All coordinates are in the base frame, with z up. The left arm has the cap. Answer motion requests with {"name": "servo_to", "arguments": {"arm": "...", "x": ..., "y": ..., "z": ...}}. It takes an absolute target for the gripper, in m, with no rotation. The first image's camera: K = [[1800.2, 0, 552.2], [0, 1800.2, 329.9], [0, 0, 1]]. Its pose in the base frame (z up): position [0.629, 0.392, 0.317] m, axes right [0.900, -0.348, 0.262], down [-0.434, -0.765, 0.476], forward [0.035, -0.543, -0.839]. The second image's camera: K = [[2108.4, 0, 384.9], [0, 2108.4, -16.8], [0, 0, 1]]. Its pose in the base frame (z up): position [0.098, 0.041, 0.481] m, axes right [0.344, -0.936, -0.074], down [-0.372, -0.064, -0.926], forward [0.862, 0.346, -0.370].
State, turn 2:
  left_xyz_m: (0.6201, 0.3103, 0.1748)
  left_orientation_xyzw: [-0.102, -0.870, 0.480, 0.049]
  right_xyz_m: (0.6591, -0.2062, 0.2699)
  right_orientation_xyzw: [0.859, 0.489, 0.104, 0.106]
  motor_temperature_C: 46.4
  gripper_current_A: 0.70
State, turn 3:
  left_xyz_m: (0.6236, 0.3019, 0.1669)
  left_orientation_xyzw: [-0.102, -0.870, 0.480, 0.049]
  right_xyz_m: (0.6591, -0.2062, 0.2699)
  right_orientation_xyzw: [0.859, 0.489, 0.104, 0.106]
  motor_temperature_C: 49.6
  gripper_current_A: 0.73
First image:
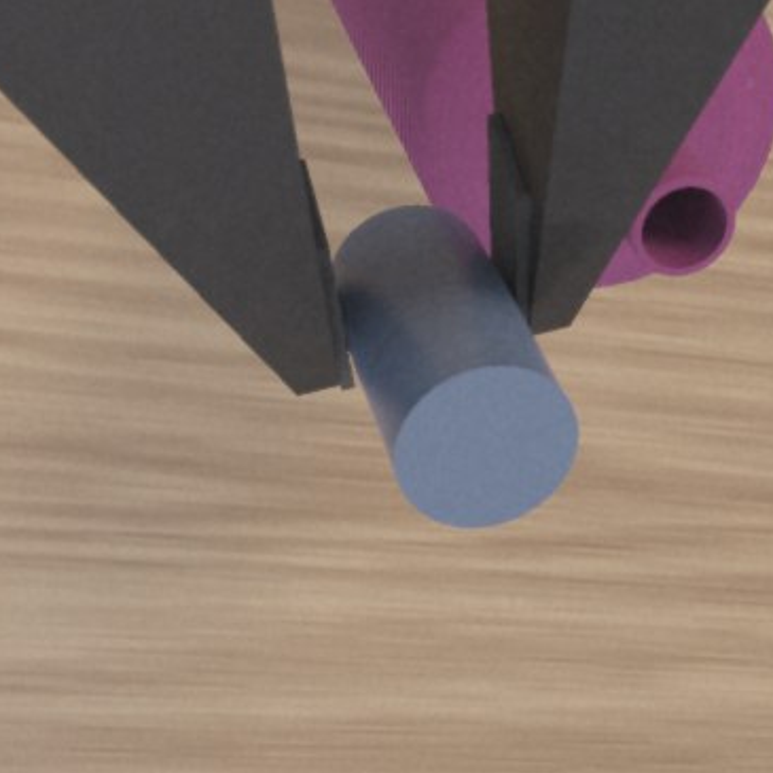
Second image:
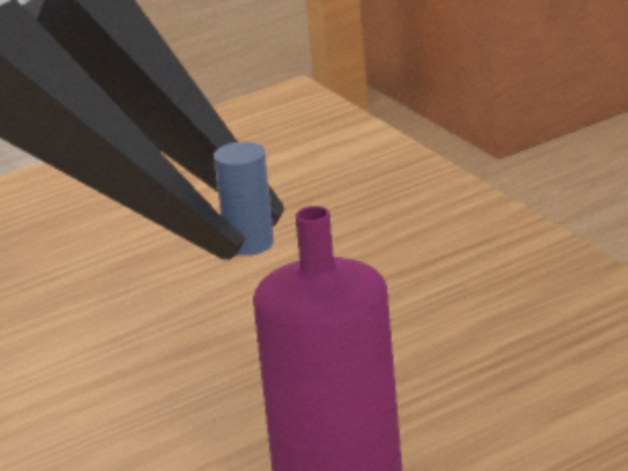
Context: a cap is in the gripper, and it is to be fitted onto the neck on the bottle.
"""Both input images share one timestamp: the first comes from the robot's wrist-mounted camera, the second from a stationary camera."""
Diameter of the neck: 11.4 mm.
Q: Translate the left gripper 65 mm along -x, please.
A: {"name": "servo_to", "arguments": {"arm": "left", "x": 0.5586, "y": 0.3019, "z": 0.1669}}
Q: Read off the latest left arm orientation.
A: [-0.102, -0.870, 0.480, 0.049]
